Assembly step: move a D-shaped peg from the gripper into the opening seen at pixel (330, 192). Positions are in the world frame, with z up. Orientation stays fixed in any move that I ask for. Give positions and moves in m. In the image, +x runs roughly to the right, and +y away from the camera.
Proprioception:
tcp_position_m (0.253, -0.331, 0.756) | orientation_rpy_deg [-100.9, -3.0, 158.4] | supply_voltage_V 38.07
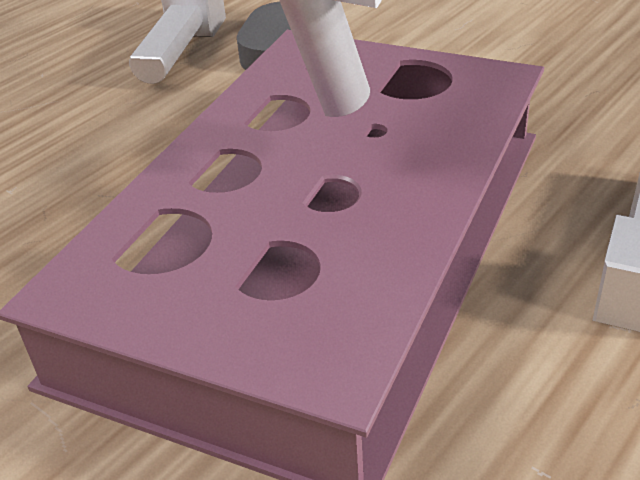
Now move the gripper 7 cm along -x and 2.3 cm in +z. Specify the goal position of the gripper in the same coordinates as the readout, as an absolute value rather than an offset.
(0.183, -0.331, 0.779)
